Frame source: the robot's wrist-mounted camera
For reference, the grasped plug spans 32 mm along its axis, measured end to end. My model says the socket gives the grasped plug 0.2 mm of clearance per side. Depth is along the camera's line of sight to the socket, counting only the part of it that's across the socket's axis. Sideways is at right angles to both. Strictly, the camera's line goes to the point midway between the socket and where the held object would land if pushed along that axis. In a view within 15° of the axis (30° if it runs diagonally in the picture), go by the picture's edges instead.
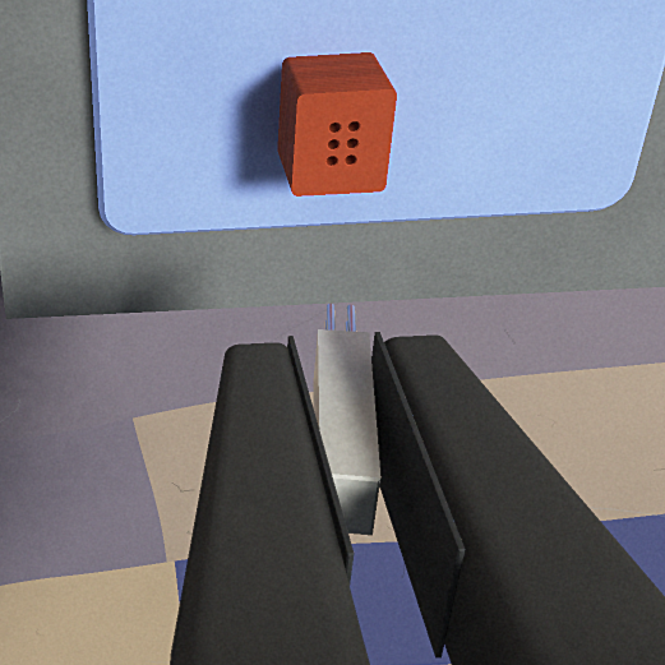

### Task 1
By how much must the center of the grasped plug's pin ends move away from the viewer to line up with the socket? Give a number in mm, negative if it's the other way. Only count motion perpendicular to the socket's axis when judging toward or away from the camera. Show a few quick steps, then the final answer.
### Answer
Tip at (339, 322), socket at (342, 144)
Gap along the axis ≈ 19.1 mm
Pushed straight in, it lands at (311, 243)
Its miss has a component of 80.8 px away from the viewer
Scale that way ≈ 5.99 px/mm
Offset = 80.8 / 5.99 = 13.5 mm
Answer: -13.5
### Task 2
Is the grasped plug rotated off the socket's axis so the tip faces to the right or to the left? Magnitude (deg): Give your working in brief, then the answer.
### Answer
Tip at (339, 322)
30 mm back along its center line: (346, 490)
If it were straight, that would be at (397, 492)
The difference has a component of 46.8 px to the left
At about 9.54 px/mm, that's 46.8 / 9.54 = 4.9 mm
Its back end leans asin(4.9 / 30) = 9° that way, so its tip points to the right
Answer: Right, 9°
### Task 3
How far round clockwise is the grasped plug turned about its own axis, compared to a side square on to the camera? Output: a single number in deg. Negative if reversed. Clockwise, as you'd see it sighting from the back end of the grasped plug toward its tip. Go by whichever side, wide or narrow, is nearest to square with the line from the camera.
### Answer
6
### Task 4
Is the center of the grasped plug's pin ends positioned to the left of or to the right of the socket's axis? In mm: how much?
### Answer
Left, 8.8 mm
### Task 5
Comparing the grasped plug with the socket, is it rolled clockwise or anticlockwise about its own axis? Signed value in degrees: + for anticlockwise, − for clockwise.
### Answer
0
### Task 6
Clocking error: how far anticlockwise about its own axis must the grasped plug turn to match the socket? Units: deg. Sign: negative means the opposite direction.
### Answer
0
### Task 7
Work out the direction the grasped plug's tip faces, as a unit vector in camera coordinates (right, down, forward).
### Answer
[0.19, -0.56, 0.80]
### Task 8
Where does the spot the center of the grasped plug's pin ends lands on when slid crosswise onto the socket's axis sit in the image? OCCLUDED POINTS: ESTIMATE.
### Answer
(375, 217)
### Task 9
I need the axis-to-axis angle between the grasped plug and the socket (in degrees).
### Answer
10°
